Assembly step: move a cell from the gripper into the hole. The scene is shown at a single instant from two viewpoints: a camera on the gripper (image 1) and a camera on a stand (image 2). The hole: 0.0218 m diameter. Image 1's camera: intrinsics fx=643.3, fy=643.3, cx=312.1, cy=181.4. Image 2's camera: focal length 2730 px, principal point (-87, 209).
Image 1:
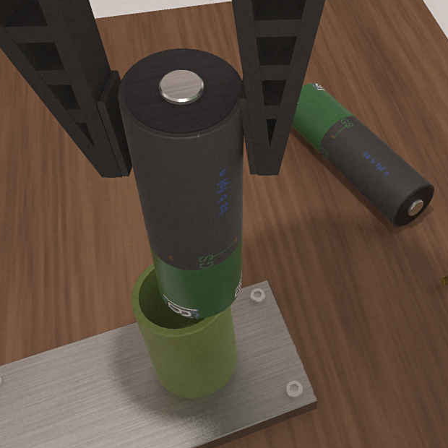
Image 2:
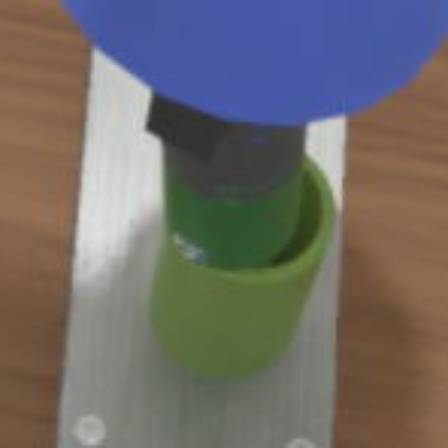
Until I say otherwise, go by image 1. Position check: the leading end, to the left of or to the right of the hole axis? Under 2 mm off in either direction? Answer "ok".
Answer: Right
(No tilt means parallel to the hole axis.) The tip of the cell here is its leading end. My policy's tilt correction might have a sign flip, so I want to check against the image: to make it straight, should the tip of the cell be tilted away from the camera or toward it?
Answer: The tip should be tilted toward the camera.
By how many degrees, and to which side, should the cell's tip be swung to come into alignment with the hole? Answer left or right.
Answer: 2 degrees, right
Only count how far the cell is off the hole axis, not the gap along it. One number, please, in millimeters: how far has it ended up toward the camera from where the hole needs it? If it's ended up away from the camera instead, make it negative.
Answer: +4.2 mm
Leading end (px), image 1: (200, 280)
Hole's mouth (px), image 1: (179, 292)
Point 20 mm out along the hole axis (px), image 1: (168, 249)
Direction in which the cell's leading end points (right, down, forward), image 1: [-0.10, 0.58, 0.81]
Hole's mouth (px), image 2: (254, 206)
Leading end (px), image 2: (230, 208)
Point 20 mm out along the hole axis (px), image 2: (271, 148)
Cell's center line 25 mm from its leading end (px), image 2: (233, 138)
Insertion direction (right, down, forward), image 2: [-0.02, 0.43, 0.90]
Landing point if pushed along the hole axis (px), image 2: (223, 235)
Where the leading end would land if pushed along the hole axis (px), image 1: (204, 299)
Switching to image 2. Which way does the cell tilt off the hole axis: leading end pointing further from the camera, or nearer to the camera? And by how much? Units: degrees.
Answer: Further, 3°
